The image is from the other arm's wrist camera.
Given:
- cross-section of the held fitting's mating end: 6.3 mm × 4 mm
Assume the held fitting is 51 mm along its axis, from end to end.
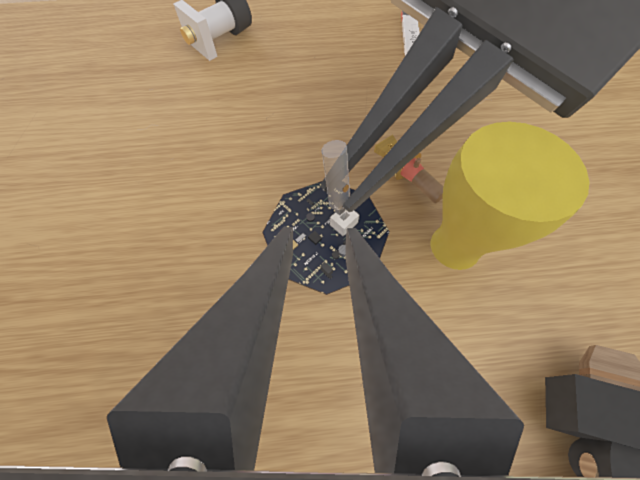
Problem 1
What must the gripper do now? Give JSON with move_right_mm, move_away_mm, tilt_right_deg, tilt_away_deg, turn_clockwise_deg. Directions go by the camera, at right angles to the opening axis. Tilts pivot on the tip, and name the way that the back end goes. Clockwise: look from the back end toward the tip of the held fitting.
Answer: {"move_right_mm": 2.9, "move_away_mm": 10.6, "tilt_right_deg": 7, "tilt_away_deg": -7, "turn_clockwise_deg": 1}
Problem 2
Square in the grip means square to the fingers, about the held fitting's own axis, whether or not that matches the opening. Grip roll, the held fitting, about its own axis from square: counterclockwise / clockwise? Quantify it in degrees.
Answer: Hard to tell from this view: somewhere between 26° clockwise and 4° counterclockwise. I'd look again from closer, or from another side.
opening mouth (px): x=344, y=216
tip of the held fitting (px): x=340, y=212
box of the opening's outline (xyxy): [339, 211, 350, 221]
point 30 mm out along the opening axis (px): x=347, y=191
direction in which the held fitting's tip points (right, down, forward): [0.12, 0.55, 0.83]
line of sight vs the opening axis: 30°
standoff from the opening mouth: 23 mm
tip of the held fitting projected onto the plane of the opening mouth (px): x=339, y=229
